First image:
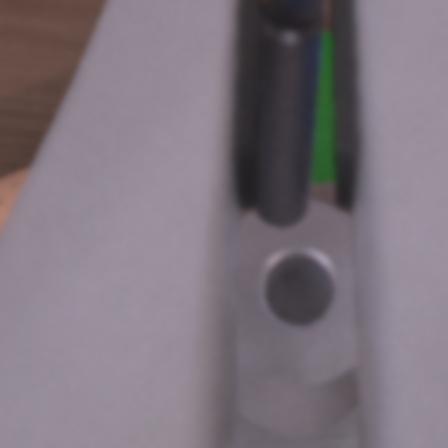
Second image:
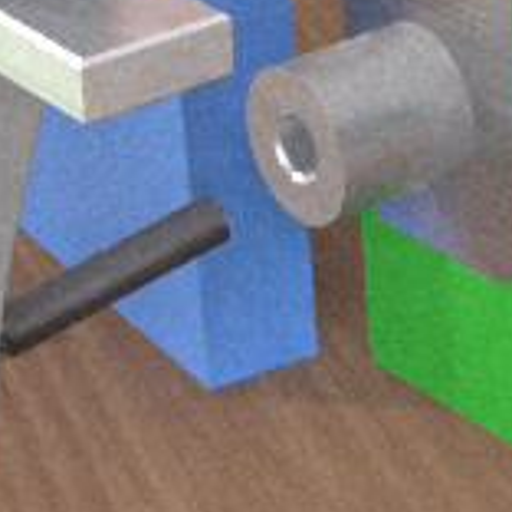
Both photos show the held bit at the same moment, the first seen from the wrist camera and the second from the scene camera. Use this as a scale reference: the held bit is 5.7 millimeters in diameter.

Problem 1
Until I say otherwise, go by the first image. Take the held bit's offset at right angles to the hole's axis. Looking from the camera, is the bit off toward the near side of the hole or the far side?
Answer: Far side

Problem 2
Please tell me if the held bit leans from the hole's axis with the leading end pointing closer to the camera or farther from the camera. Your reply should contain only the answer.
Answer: Closer

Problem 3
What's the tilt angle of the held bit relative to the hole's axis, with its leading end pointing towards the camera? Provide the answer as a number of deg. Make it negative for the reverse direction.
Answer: 9
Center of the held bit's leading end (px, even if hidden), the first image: [281, 205]
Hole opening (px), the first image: [299, 287]
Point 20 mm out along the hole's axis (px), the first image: [304, 209]
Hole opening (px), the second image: [294, 147]
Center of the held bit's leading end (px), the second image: [218, 216]
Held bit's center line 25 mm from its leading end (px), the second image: [27, 320]
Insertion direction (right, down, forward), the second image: [0.73, -0.32, 0.61]
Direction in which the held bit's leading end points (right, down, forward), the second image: [0.73, -0.45, 0.51]
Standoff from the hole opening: 12 mm
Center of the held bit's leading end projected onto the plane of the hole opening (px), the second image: [307, 182]
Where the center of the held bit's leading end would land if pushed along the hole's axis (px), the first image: [279, 251]

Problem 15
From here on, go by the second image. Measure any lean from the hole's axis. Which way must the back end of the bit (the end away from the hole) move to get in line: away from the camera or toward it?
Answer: Toward it

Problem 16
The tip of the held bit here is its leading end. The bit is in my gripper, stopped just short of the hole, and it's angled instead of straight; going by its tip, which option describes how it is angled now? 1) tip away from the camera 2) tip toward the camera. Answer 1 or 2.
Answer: 2
